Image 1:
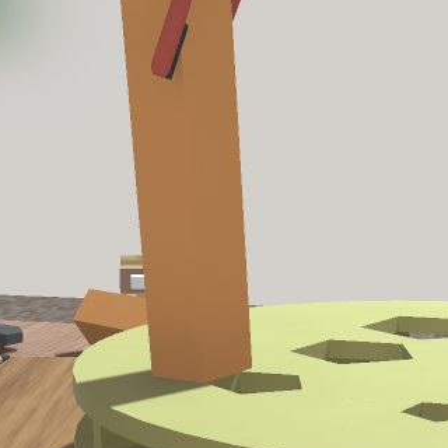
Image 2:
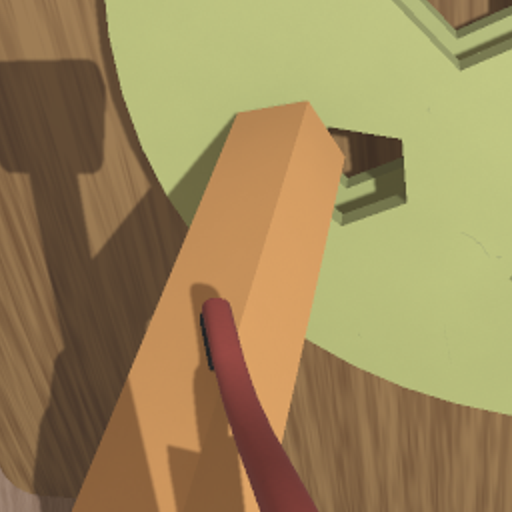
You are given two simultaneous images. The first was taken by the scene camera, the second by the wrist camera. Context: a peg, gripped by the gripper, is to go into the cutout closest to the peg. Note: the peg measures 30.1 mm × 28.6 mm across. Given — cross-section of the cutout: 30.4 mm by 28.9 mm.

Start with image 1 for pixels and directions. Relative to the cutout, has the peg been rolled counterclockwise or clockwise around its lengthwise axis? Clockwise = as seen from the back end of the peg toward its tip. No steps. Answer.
Counterclockwise
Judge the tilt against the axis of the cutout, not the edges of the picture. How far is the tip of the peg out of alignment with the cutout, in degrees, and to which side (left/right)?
3.4 degrees, right
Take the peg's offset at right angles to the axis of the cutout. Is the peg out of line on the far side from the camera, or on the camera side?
On the far side from the camera, 11.3 mm.
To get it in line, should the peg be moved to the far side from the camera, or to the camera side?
To the camera side, 11.3 mm.
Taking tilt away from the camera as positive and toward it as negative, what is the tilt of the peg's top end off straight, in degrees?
-5.0°
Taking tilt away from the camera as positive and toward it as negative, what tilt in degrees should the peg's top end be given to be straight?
+5.0°
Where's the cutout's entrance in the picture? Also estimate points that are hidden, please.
(256, 382)
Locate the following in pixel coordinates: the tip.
(201, 367)
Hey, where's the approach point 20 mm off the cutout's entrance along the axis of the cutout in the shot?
(257, 315)
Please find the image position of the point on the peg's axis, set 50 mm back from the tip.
(190, 204)
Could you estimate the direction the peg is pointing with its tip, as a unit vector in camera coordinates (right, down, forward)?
[0.04, 0.96, 0.28]
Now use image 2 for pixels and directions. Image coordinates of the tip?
(284, 149)
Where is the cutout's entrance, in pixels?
(353, 176)
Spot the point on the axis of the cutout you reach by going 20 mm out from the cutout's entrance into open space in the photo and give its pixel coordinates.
(348, 215)
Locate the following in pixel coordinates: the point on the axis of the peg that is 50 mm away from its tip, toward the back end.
(245, 270)
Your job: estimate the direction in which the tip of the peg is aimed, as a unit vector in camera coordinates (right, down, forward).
[0.30, -0.66, 0.69]
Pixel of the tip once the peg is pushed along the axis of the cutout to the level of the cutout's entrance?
(285, 145)
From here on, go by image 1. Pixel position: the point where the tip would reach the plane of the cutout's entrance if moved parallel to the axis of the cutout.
(201, 374)
